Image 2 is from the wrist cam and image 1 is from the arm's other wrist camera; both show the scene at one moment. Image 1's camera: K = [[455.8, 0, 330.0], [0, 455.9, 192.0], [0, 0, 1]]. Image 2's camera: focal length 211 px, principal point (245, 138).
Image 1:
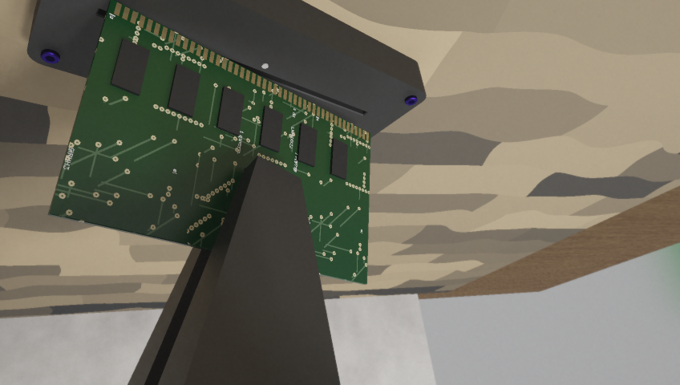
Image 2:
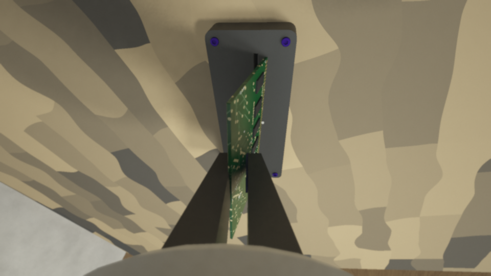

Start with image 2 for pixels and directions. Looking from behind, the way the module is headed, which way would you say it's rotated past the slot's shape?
Clockwise.
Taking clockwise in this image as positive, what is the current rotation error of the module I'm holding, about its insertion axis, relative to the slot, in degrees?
+3.2°
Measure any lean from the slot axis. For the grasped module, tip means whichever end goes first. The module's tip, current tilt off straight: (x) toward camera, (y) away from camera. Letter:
y
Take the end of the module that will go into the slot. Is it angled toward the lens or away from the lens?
Away from the lens
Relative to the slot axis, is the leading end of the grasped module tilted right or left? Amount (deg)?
10.0° right
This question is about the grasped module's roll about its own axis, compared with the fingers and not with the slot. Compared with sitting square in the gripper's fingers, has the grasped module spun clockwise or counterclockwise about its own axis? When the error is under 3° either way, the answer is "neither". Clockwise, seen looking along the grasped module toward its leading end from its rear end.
neither
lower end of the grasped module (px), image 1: (266, 80)
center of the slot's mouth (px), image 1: (258, 73)
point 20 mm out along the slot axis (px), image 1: (262, 125)
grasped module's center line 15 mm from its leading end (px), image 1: (260, 122)
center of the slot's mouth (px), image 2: (256, 122)
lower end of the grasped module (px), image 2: (260, 127)
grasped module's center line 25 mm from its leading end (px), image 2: (249, 150)
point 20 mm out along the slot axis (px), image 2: (253, 141)
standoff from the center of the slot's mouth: 4 mm
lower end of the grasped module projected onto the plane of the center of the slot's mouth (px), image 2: (260, 123)
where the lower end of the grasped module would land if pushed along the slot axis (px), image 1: (265, 68)
